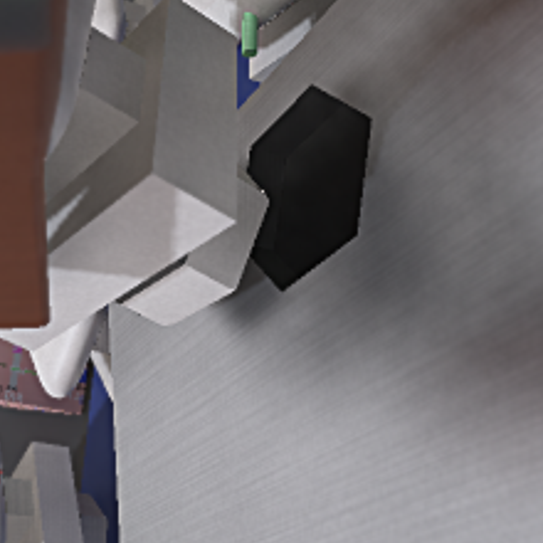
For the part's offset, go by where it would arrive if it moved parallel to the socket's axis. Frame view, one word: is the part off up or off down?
down

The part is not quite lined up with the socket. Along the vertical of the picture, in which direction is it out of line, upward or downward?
Downward

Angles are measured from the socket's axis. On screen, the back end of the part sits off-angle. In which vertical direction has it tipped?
Up

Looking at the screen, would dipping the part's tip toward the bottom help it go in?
No

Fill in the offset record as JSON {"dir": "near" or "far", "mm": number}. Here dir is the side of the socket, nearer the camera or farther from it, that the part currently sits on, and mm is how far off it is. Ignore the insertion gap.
{"dir": "far", "mm": 15}

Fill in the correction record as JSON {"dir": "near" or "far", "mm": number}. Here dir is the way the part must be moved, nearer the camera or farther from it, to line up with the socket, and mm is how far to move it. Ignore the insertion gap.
{"dir": "near", "mm": 15}

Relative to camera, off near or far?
Far

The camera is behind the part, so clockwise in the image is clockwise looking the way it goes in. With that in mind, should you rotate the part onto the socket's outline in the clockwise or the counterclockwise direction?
Rotate it in the counterclockwise direction.
